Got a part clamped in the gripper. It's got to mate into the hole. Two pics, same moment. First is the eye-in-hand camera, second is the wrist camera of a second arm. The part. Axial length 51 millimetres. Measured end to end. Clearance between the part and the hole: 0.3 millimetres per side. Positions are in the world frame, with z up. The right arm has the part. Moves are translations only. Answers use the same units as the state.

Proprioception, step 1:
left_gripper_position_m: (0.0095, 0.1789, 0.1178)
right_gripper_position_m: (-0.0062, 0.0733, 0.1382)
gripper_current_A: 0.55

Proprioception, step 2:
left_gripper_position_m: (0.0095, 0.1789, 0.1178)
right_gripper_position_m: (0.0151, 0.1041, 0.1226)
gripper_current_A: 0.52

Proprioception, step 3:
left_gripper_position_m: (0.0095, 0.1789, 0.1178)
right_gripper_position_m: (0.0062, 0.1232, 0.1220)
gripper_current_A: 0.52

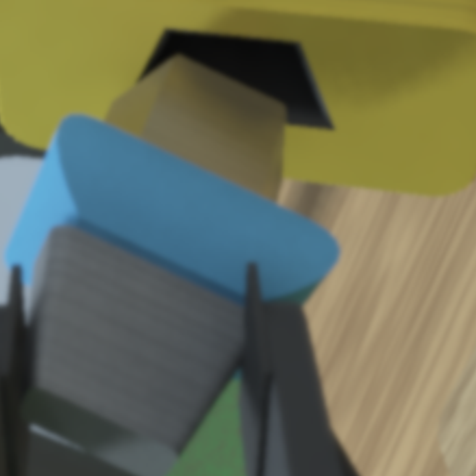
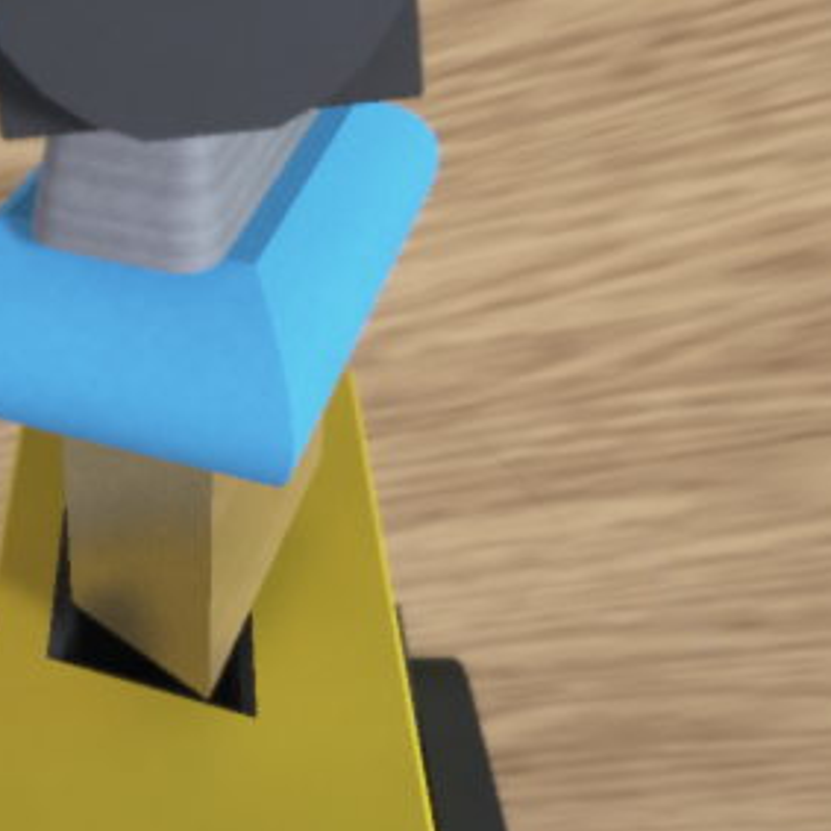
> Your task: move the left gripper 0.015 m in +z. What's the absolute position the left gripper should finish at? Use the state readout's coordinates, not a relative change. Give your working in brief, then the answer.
Now at (0.0095, 0.1789, 0.1178)
Move by (0.0000, 0.0000, 0.0150)
x: 0.0095 + 0.0000 = 0.0095
y: 0.1789 + 0.0000 = 0.1789
z: 0.1178 + 0.0150 = 0.1328
Answer: (0.0095, 0.1789, 0.1328)
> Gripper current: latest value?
0.52 A
